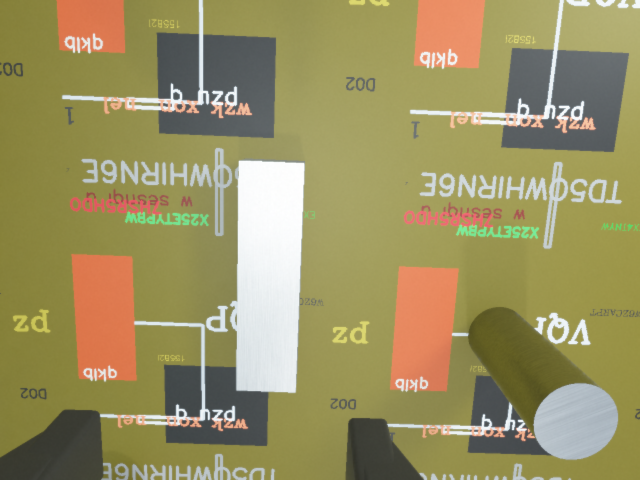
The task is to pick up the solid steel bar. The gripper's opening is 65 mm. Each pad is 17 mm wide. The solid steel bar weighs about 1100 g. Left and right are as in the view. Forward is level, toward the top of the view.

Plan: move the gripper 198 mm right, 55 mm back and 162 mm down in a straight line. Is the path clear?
No.
